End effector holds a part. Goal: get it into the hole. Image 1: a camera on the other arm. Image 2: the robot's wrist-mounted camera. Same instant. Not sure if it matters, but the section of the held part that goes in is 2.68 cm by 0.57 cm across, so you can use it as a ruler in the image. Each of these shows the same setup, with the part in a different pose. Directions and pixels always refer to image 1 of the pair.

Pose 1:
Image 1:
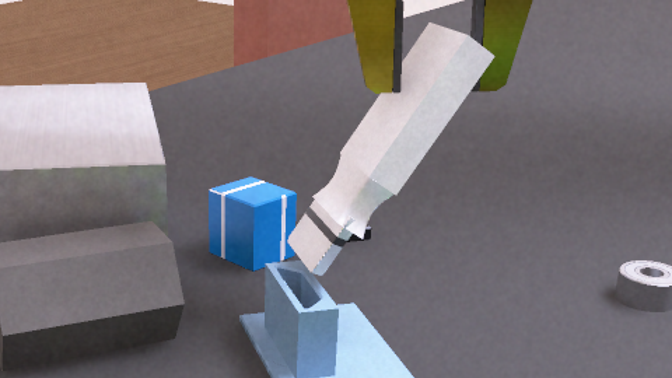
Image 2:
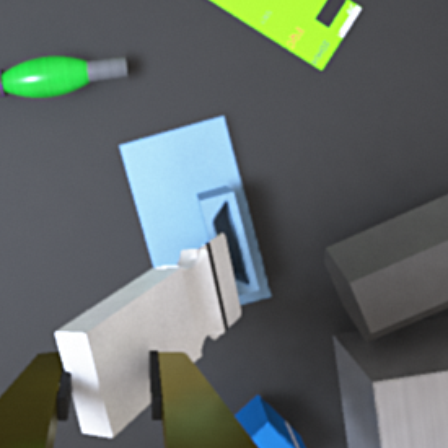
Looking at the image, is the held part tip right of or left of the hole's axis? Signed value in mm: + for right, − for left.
1.2
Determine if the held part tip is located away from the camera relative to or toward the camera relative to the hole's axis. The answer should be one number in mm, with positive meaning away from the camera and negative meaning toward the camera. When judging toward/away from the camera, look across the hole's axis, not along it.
8.1
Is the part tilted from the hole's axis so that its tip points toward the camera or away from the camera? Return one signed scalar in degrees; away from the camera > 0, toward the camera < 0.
-14

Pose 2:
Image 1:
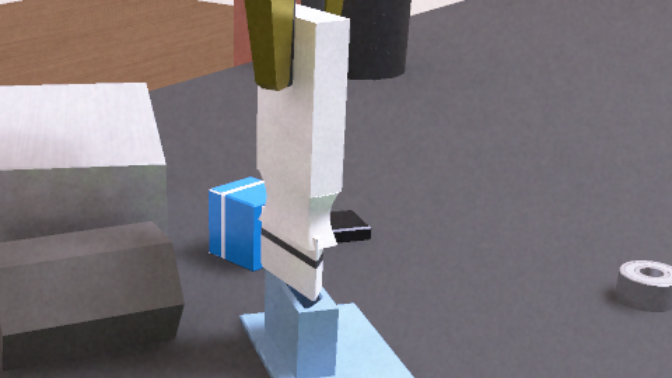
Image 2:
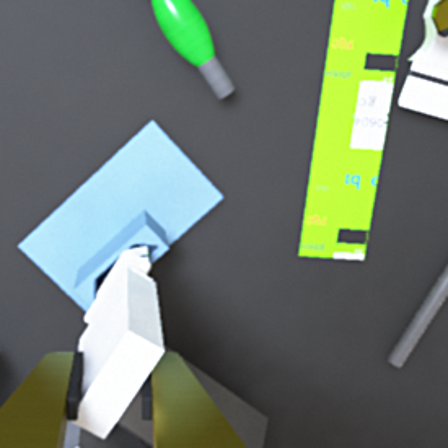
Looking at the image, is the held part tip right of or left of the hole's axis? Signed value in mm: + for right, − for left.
-1.4
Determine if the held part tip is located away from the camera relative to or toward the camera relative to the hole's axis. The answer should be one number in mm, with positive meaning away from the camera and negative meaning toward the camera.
1.8
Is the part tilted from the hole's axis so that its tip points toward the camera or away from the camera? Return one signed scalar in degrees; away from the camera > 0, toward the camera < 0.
0

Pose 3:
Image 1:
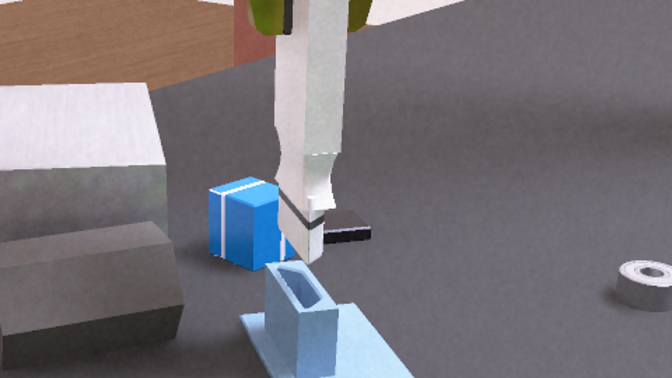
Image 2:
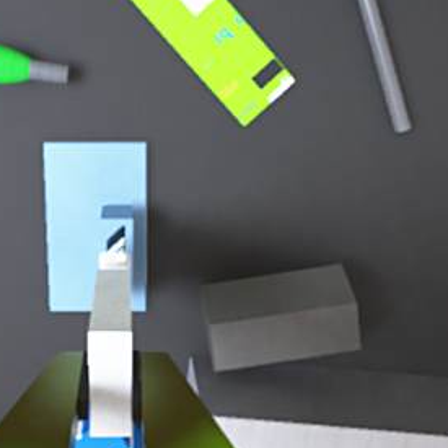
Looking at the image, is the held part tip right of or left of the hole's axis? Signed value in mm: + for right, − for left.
0.0
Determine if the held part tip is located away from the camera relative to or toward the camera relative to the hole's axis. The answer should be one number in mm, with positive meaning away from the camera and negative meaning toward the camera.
0.0
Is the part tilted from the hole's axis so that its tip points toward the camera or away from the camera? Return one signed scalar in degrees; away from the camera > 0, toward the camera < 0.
0

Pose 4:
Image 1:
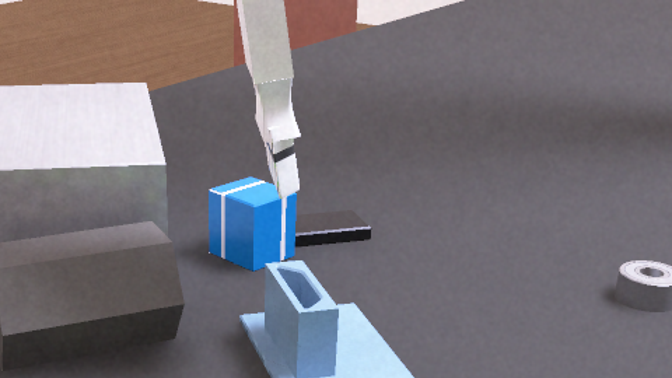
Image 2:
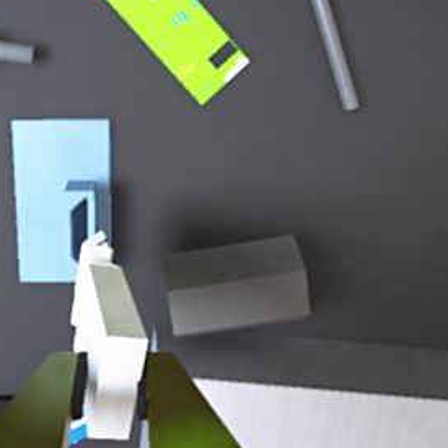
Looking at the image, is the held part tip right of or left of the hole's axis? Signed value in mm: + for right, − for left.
-4.9
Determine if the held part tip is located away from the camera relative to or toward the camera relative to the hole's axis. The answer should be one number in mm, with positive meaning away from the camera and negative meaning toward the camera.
1.1
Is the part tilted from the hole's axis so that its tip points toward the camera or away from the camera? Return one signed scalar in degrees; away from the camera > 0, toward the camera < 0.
-1

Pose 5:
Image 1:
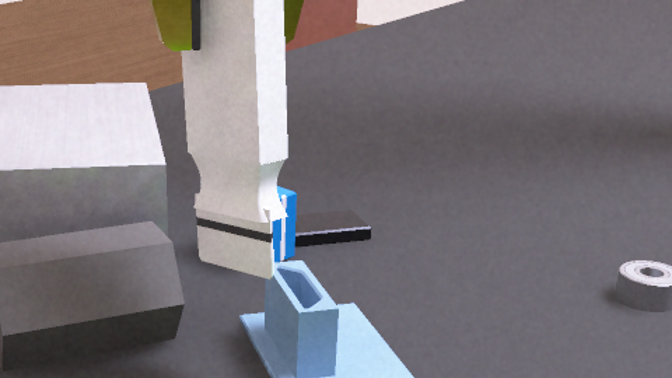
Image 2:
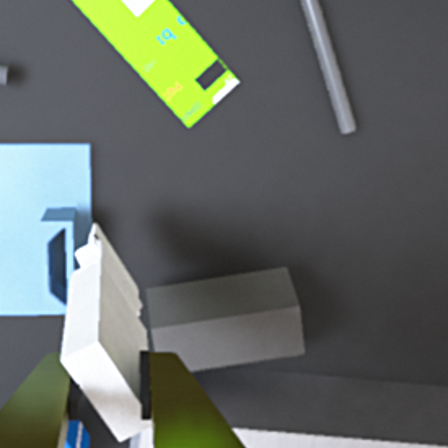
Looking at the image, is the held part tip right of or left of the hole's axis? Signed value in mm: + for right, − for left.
-15.2
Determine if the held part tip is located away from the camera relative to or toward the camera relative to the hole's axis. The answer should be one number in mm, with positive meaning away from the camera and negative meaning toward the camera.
-10.7
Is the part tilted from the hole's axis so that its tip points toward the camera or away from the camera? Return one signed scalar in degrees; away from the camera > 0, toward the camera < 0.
-6

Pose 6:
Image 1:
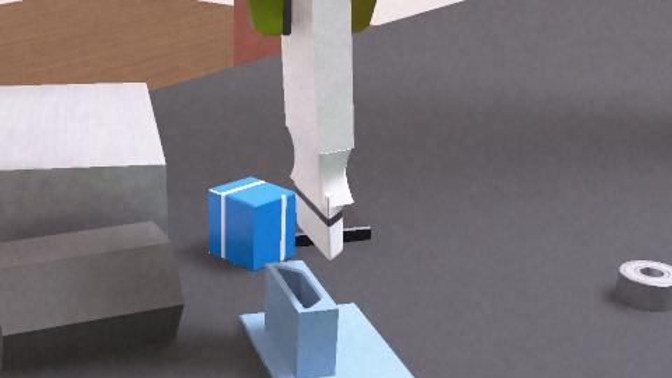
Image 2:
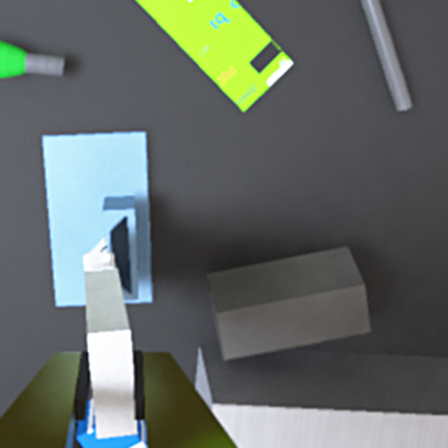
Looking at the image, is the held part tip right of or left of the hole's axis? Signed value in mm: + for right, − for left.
5.3
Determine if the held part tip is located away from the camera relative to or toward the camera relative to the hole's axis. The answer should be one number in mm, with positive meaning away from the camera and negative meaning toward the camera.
5.2
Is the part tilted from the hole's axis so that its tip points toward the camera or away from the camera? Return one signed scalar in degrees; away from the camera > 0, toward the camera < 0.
1
